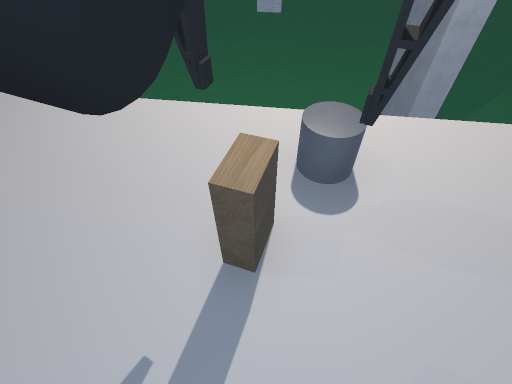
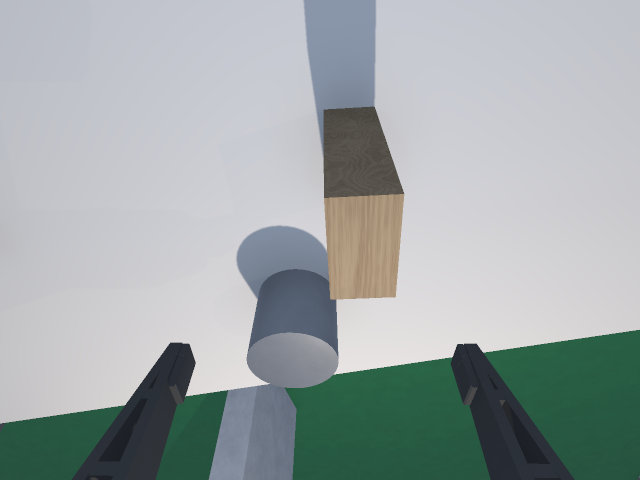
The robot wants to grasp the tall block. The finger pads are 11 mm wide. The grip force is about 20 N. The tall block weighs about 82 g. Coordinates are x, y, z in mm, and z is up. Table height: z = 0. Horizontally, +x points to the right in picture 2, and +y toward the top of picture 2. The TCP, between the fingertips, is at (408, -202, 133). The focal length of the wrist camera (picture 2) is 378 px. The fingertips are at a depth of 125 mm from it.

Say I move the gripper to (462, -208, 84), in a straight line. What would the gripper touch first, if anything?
The tall block
